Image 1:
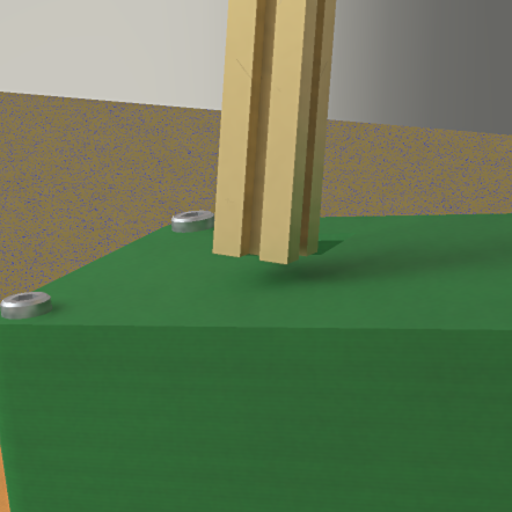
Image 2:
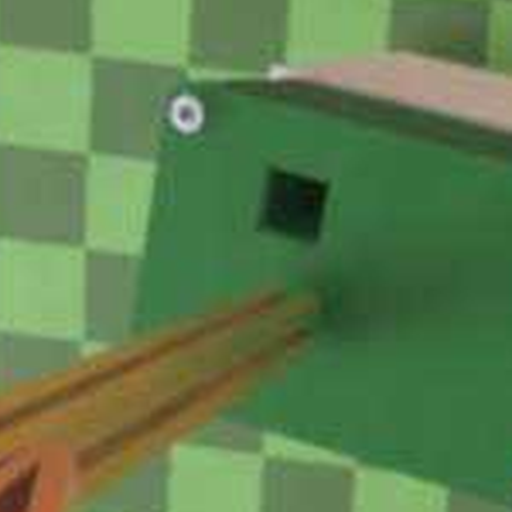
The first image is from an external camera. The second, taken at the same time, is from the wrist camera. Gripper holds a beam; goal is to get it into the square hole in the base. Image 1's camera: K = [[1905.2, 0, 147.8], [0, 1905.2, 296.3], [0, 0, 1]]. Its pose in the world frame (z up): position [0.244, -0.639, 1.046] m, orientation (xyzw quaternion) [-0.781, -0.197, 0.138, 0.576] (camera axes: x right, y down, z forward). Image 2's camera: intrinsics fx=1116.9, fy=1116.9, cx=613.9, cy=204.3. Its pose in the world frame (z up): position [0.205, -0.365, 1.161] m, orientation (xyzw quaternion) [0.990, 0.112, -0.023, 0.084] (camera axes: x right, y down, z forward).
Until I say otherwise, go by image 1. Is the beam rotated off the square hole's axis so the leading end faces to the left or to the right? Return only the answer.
Left
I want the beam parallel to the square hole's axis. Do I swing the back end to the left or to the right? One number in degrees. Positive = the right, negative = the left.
-10
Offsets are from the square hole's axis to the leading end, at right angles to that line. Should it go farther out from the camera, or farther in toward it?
Farther out from the camera, 18.6 mm.
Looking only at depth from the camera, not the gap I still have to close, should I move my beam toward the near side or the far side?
Toward the far side.
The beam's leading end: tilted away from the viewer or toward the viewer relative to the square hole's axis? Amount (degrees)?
Toward, 1°
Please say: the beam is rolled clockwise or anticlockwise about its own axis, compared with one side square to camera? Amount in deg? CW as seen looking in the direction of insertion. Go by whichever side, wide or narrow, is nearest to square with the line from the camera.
Clockwise, 22°
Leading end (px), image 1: (265, 252)
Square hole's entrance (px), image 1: (297, 244)
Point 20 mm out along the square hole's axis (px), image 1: (281, 97)
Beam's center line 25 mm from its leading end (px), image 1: (279, 52)
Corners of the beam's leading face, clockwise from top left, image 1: (212, 253), (245, 241), (317, 251), (287, 264)
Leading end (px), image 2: (288, 319)
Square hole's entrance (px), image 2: (293, 206)
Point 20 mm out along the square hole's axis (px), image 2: (230, 222)
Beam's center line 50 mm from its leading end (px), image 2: (154, 389)
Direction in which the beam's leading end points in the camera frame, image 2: [0.04, -0.07, 1.00]
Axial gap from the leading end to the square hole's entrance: 3.3 mm
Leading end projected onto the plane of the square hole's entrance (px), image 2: (297, 315)
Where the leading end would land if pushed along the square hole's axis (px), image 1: (268, 278)
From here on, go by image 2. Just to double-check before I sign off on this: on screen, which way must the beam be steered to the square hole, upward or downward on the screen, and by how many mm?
Upward, 17.9 mm
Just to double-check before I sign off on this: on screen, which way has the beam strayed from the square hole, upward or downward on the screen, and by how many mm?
Downward, 17.9 mm
